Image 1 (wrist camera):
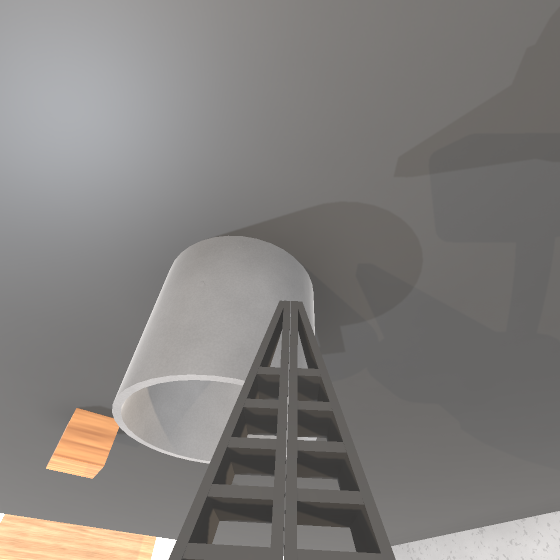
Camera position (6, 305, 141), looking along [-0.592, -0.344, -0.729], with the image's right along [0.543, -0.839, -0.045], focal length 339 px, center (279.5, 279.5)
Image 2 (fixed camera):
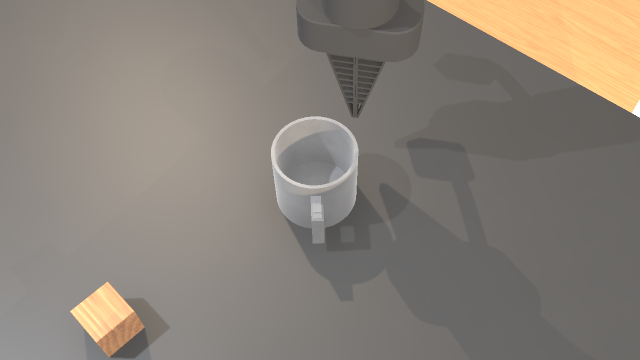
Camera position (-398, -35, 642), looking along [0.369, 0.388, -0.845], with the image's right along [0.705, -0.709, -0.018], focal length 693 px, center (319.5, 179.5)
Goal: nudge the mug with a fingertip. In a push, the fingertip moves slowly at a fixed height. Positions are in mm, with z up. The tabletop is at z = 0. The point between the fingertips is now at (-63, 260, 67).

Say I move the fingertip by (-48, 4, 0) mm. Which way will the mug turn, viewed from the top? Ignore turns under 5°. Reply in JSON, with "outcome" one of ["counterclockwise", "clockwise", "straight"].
{"outcome": "counterclockwise"}
